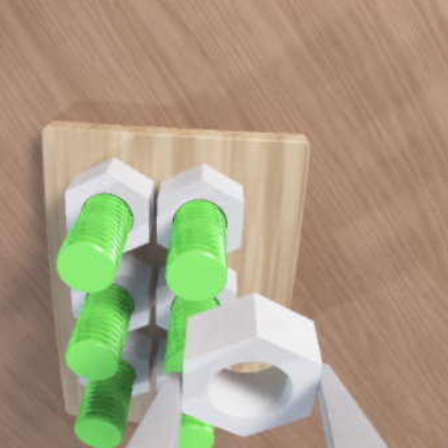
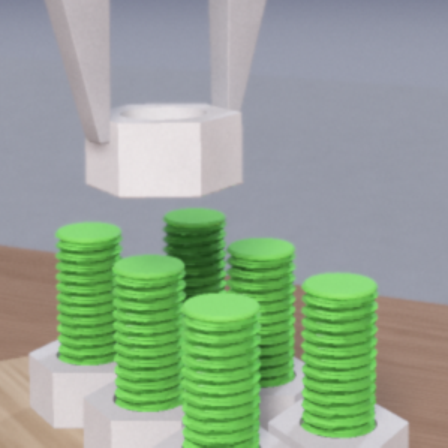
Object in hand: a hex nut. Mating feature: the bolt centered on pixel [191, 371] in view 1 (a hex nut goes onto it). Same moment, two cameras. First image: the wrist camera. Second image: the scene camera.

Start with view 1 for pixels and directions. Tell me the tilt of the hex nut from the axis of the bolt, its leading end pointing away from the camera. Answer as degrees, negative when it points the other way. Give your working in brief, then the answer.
Leading end at (248, 345)
10 mm back along its center line: (249, 371)
If it were straight, that would be at (249, 370)
The difference has a component of 1.1 px farther from the camera
At about 2.84 px/mm, that's 1.1 / 2.84 = 0.4 mm
Its back end leans asin(0.4 / 10) = 2° that way, so its leading end points closer to the camera
Final answer: -2
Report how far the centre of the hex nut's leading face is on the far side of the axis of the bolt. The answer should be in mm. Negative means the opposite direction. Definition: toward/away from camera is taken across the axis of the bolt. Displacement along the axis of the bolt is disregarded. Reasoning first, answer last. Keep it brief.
View 1: leading end at (248, 345), bolt at (191, 371)
View 2: leading end at (164, 184), bolt at (149, 264)
Let g be the gap along the axis, d the offset away from view 1's camera, and s the offset to the right in view 1
s ≈ 16.7 mm
In view 1 it looks -7.6 mm out along the axis: 0.68 g + 0.74 d - 0.05 s = -7.6
In view 2 it looks 18.8 mm out along the axis: 0.96 g + 0.25 d - 0.14 s = 18.8
Solving: g = 32.1 mm, d = -38.6 mm
Final answer: -38.6
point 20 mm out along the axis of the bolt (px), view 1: (189, 410)
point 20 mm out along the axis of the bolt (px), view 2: (148, 192)
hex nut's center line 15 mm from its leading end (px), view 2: (163, 121)
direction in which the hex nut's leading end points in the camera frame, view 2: [0.01, 0.99, 0.12]
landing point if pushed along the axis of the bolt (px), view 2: (165, 313)
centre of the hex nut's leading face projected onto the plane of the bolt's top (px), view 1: (243, 282)
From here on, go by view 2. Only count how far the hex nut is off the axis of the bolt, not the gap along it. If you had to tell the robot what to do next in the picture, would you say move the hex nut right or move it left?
I'd say move it left.
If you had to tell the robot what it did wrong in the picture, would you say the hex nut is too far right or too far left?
I'd say it's too far right.
